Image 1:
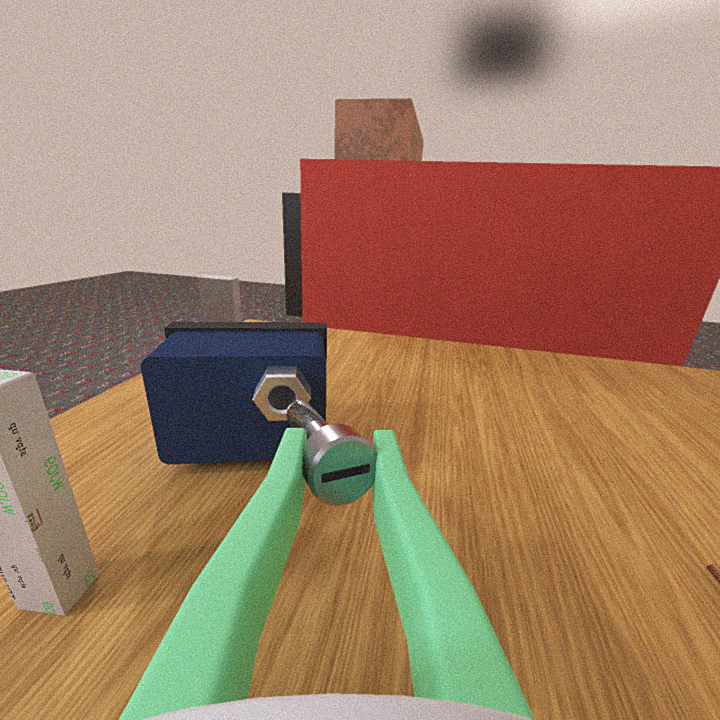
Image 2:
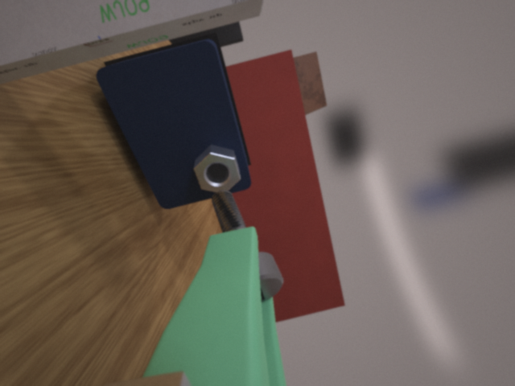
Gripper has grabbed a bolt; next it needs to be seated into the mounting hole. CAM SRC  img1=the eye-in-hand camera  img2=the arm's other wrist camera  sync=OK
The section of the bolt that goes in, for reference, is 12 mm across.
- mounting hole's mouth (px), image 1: (281, 399)
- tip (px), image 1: (298, 412)
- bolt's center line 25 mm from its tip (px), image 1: (314, 432)
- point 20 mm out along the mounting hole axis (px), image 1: (278, 422)
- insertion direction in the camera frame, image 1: [-0.13, -0.38, 0.92]
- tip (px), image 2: (221, 197)
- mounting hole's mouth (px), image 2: (217, 174)
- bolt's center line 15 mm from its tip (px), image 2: (229, 217)
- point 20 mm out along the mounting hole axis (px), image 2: (217, 192)
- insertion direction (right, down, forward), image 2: [-0.11, -0.50, 0.86]
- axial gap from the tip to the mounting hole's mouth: 12.6 mm
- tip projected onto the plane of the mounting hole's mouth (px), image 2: (221, 186)
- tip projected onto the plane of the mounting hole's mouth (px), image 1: (299, 399)

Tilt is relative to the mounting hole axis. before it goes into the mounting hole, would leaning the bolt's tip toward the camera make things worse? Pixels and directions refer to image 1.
no

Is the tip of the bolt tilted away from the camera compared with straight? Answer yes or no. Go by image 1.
yes

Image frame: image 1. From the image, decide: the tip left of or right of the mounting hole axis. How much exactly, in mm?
8.2 mm right

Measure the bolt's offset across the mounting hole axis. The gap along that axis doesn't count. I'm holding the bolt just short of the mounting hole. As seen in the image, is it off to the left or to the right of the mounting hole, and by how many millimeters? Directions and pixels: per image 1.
To the right, 8.2 mm

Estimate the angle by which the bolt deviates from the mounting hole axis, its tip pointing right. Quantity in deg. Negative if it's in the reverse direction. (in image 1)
-14

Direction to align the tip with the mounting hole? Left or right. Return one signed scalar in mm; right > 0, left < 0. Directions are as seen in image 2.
-2.4

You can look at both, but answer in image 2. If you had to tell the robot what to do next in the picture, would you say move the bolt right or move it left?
I'd say move it left.
